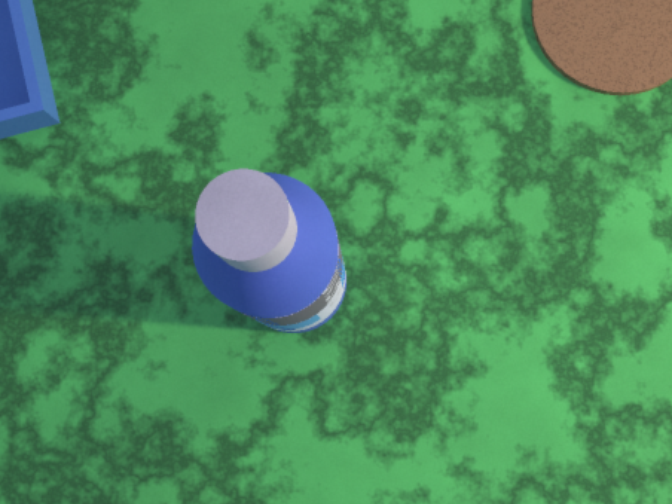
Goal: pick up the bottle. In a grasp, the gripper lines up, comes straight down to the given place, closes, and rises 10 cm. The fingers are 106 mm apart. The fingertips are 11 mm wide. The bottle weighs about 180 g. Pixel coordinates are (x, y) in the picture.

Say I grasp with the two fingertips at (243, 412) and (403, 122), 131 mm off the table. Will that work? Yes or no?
No
